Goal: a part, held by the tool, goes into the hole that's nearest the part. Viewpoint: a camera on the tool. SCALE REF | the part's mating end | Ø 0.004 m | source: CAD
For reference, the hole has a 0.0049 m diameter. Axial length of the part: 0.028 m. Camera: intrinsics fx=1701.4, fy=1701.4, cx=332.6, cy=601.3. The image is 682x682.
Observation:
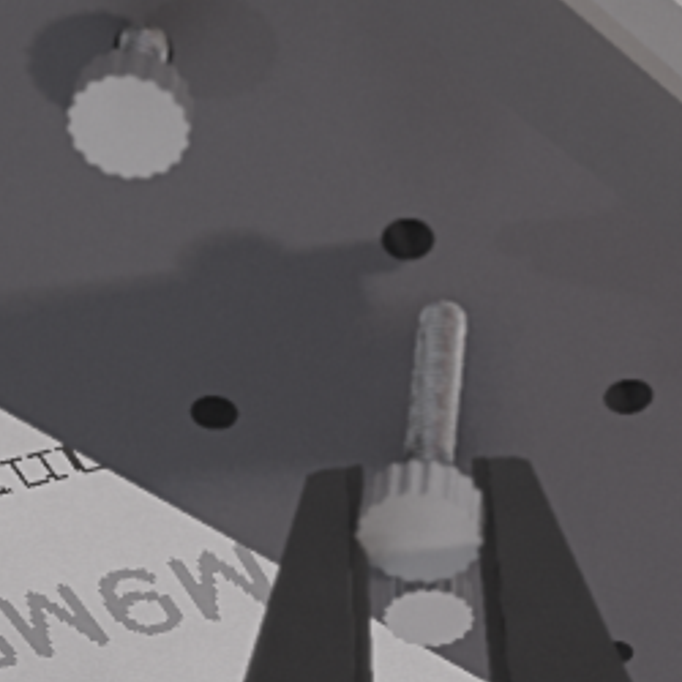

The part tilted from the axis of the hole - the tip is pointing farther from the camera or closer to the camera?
Farther
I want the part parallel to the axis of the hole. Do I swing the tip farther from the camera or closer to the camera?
Closer
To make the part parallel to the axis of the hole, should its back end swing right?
Yes
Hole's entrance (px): (407, 239)
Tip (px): (443, 318)
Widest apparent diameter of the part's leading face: 44 px
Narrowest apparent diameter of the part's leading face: 35 px
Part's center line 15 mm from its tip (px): (430, 430)
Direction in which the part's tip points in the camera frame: [0.11, -0.72, 0.68]
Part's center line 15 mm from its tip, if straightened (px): (444, 440)
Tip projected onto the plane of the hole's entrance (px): (442, 241)
